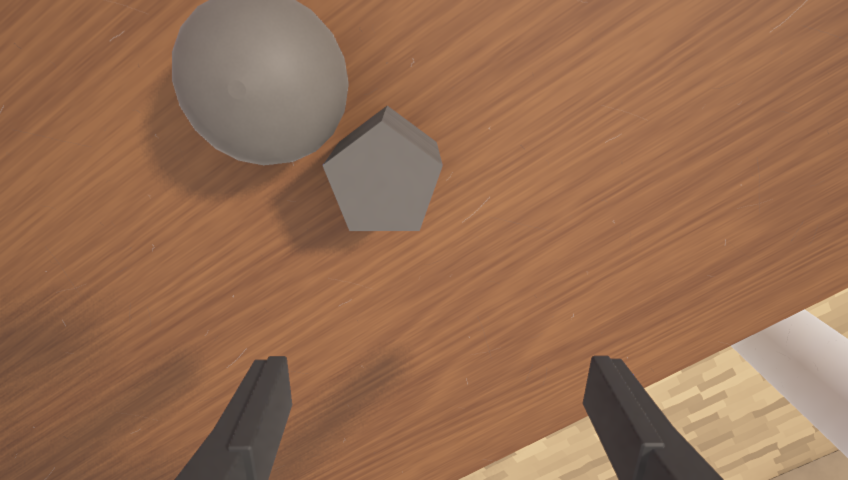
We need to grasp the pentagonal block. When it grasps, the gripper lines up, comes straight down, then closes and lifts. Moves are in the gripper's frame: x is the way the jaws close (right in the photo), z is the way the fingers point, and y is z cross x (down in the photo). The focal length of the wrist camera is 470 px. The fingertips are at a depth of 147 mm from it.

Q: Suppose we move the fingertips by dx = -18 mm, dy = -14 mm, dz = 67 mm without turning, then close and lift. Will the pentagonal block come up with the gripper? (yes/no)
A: no

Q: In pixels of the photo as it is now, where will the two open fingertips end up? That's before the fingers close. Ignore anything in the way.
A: (282, 251) and (498, 252)

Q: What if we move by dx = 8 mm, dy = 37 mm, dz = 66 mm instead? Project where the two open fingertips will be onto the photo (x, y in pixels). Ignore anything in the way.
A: (347, 350) and (542, 350)

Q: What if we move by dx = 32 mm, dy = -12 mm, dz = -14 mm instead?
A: (392, 381) and (723, 380)
